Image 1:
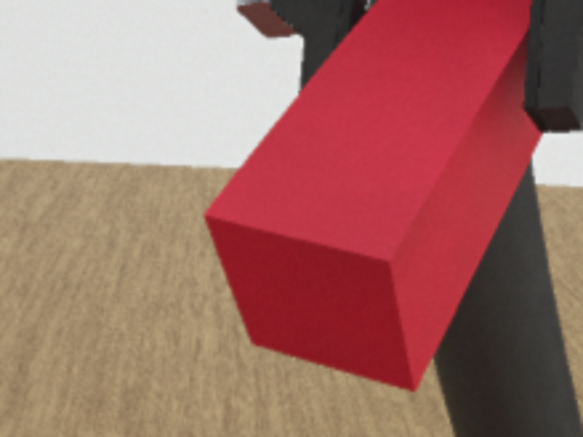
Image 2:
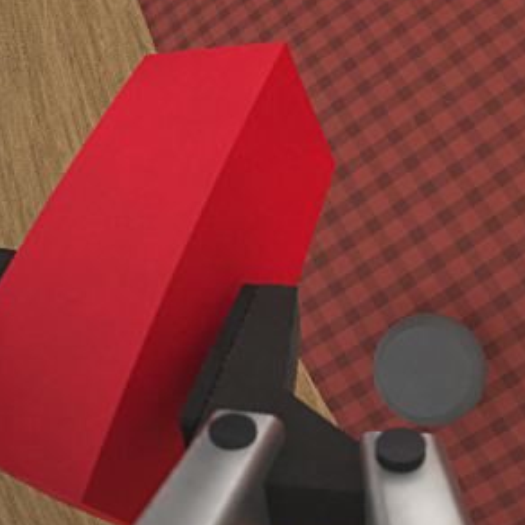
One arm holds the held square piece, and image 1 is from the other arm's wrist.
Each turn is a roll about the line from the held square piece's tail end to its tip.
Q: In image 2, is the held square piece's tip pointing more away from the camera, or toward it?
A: away
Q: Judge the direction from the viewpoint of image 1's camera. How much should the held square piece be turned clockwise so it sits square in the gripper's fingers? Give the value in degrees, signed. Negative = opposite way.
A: -13
